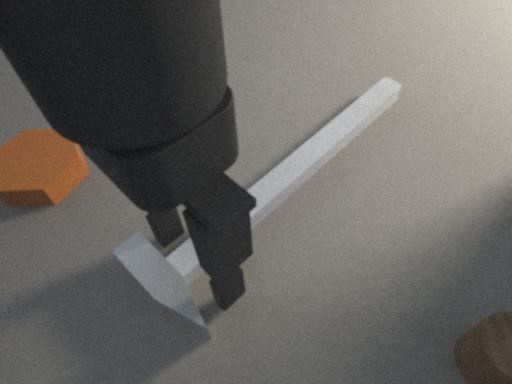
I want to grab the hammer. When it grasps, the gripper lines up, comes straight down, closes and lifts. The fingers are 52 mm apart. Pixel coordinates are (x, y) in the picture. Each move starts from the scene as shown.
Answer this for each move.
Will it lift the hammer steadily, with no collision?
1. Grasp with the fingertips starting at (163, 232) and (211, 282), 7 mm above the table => Yes.
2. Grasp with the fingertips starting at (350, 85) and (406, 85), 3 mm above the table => No.
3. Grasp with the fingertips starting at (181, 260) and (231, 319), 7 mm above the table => No.
